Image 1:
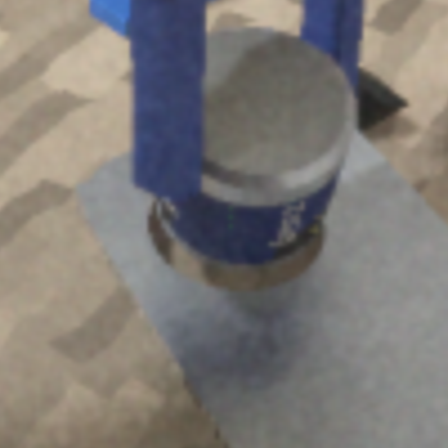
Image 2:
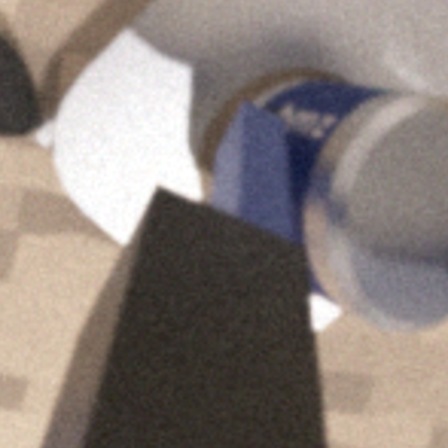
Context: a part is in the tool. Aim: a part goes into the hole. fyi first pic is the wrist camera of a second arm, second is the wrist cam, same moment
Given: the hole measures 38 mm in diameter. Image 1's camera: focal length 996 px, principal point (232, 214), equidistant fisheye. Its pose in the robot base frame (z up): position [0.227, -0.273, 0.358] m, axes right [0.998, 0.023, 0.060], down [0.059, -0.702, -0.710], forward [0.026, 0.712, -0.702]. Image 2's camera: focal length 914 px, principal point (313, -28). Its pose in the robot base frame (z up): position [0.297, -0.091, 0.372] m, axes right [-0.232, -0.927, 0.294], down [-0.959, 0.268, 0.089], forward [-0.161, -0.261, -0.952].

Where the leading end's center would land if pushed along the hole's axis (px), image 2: (289, 165)
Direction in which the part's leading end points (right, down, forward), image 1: [-0.08, 0.46, 0.88]
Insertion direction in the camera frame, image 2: [-0.29, -0.09, 0.95]
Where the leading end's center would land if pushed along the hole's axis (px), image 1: (238, 220)
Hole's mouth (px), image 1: (237, 223)
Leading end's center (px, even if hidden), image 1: (240, 198)
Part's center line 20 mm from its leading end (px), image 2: (363, 195)
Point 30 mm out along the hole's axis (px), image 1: (247, 114)
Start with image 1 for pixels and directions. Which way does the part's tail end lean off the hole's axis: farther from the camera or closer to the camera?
Closer
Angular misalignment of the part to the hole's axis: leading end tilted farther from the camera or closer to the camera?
Farther
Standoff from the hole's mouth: 6.4 mm
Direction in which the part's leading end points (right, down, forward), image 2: [-0.55, 0.03, 0.83]
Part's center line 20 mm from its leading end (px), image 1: (250, 148)
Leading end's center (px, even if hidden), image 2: (298, 175)
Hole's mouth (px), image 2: (295, 165)
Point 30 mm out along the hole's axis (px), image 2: (346, 219)
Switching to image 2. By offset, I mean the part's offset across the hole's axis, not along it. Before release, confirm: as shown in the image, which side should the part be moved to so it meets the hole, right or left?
Right
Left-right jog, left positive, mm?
-1.2 mm
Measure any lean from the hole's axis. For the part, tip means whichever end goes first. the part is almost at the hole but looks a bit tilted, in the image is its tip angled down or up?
its tip is angled down.
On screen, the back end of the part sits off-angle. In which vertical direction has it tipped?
Up
